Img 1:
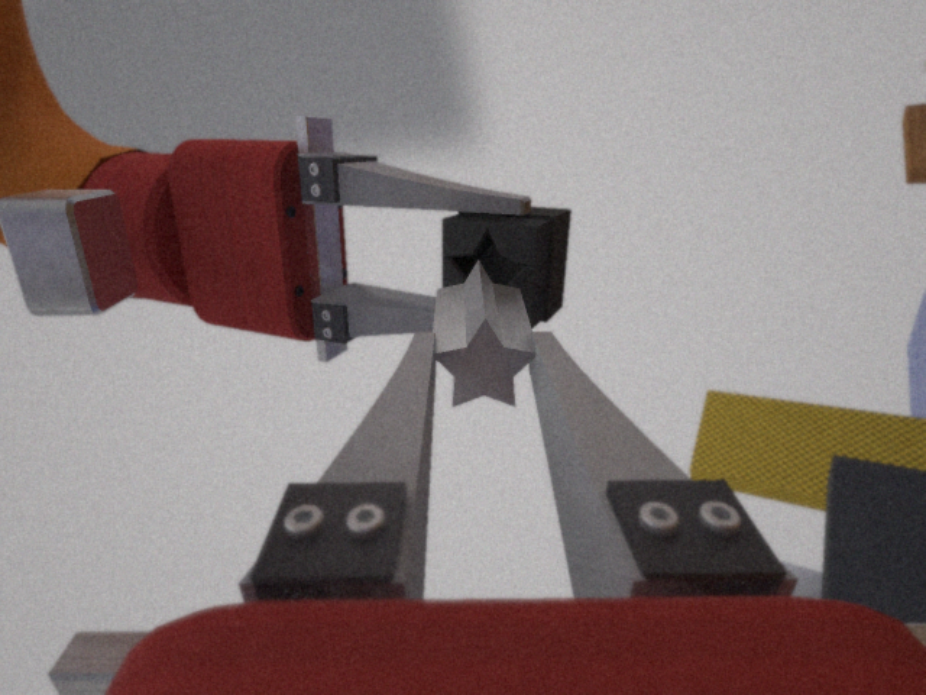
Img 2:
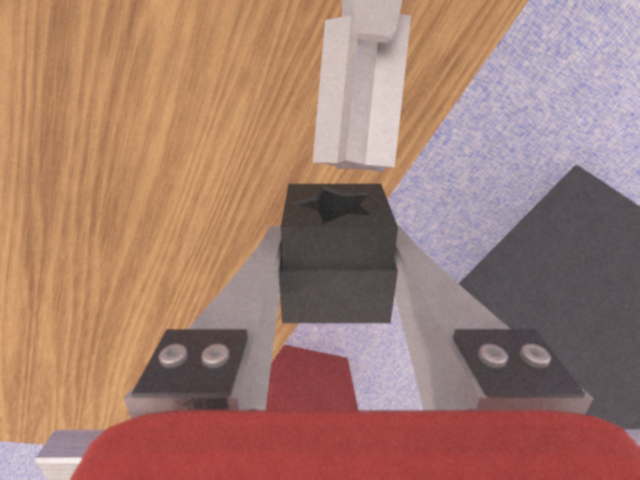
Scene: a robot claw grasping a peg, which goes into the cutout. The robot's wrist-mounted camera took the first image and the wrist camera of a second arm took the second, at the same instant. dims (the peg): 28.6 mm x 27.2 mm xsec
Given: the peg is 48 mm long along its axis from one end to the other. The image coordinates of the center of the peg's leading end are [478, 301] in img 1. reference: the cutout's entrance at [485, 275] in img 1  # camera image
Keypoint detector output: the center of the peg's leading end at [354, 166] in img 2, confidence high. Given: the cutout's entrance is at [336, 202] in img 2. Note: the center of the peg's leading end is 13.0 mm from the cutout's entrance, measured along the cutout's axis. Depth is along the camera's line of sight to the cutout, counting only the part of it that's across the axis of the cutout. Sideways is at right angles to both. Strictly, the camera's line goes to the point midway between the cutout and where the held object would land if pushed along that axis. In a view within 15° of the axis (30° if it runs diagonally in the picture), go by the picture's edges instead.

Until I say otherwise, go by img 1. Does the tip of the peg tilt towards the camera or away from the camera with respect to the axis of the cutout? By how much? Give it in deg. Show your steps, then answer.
Tip at [478, 301]
30 mm back along its center line: [481, 339]
If it were straight, that would be at [438, 327]
The difference has a component of 25.3 px towards the camera
At about 2.84 px/mm, that's 25.3 / 2.84 = 8.9 mm
Its tail end leans asin(8.9 / 30) = 17° that way, so its tip points away from the camera
Answer: away, 17°
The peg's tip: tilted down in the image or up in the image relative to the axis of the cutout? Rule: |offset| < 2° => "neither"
up
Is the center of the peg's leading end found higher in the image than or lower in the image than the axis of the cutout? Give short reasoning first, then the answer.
Tip at [478, 301], cutout at [485, 275]
Gap along the axis ≈ 13.0 mm
Pushed straight in, it lands at [492, 292]
Its miss has a component of 17.8 px down in the image
Scale that way ≈ 2.72 px/mm
Offset = 17.8 / 2.72 = 6.5 mm
Answer: lower
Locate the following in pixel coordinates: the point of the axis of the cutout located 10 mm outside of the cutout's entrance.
[475, 281]
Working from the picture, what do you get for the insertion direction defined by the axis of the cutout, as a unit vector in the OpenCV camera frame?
[0.43, -0.33, 0.84]
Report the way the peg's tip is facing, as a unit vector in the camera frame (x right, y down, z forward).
[-0.01, -0.45, 0.89]
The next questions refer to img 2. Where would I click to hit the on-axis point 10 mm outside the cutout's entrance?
[337, 177]
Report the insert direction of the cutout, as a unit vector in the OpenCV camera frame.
[0.00, 0.86, 0.51]
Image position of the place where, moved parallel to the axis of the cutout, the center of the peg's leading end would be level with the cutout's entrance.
[353, 199]
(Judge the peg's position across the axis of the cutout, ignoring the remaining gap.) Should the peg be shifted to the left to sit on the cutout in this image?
Yes
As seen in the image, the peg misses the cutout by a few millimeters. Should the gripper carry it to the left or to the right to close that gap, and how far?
To the left, 5.9 mm
